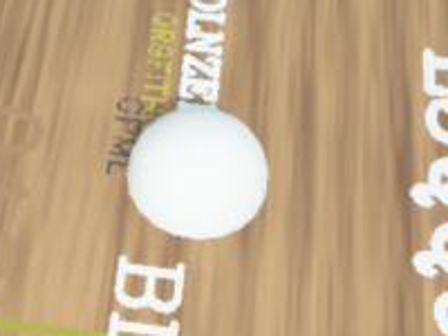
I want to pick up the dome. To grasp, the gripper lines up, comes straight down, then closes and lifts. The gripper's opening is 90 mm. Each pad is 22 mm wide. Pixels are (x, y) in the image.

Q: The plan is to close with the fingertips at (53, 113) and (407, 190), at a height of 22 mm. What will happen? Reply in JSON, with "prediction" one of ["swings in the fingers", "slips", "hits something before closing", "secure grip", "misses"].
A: {"prediction": "misses"}
